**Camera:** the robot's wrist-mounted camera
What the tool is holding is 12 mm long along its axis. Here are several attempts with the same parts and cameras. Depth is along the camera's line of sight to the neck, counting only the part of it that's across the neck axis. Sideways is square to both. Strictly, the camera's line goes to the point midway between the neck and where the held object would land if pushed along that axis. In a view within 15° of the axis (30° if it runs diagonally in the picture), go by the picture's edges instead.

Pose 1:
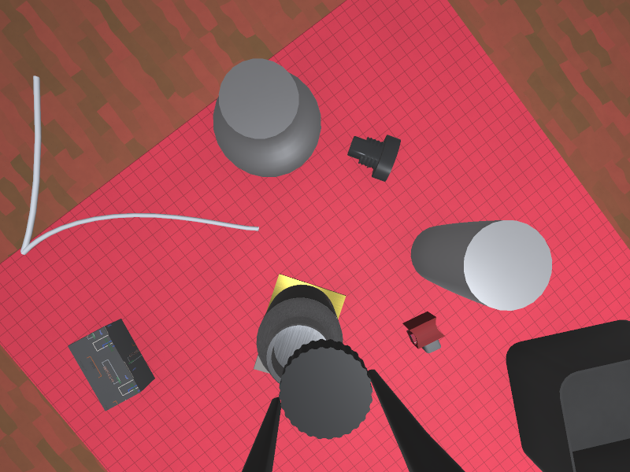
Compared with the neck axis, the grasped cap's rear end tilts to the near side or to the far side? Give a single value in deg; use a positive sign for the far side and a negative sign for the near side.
0

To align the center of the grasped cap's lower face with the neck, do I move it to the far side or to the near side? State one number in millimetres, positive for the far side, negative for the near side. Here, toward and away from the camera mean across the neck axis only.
-2.8
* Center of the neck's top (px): (298, 357)
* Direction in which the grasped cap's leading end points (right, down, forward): [0.03, -0.02, 1.00]

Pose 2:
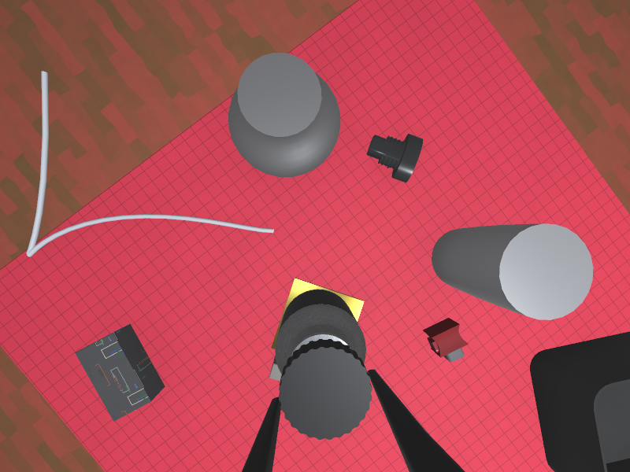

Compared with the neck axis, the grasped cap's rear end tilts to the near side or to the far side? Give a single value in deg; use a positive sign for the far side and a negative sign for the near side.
0

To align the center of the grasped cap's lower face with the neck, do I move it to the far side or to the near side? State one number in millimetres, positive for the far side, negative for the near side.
0.0
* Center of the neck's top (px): (322, 368)
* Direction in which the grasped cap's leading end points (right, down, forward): [-0.03, -0.01, 1.00]

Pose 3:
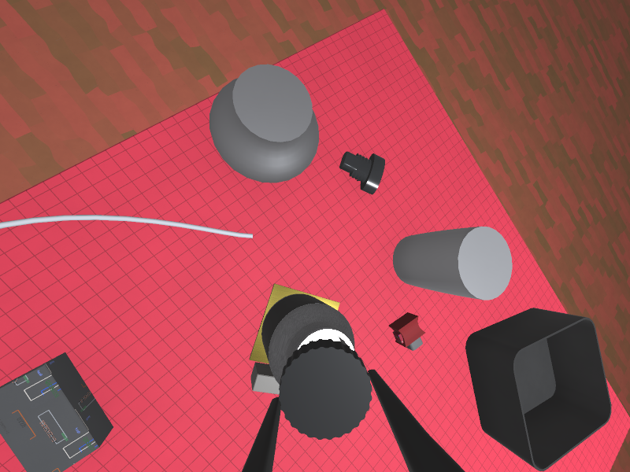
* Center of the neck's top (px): (325, 363)
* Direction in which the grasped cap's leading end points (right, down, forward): [-0.03, -0.01, 1.00]

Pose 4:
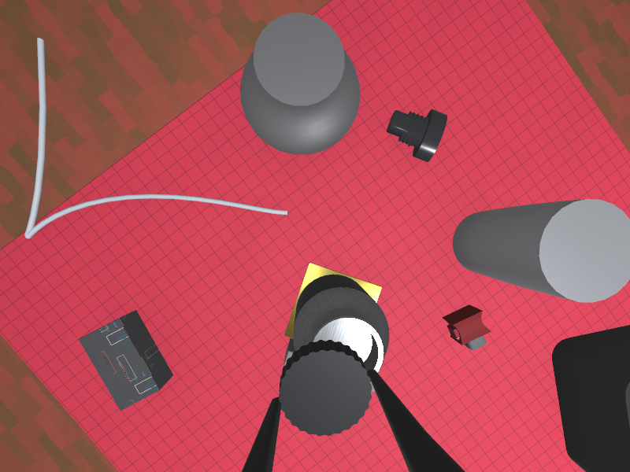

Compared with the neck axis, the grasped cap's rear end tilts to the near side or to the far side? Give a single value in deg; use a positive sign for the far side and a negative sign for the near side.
5

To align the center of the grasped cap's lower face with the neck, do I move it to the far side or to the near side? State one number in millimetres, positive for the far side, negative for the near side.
-12.2
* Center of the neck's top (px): (347, 353)
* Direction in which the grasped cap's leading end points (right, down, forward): [-0.06, -0.11, 0.99]

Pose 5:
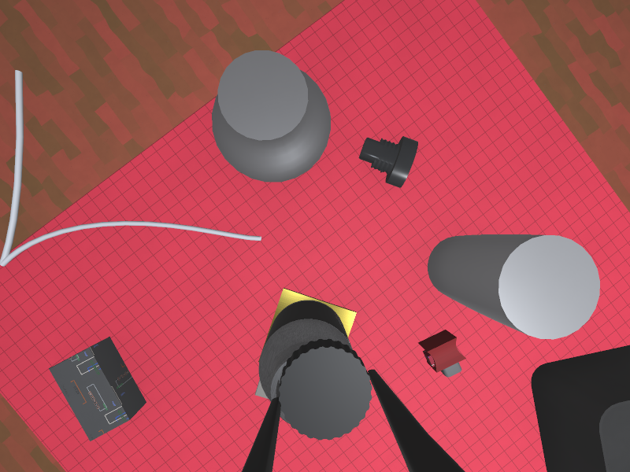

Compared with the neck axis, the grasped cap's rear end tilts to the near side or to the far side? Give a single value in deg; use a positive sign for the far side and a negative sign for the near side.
0

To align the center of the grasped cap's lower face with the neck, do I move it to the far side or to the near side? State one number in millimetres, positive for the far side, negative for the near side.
7.5
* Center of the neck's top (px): (307, 391)
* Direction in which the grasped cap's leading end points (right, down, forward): [-0.06, 0.00, 1.00]
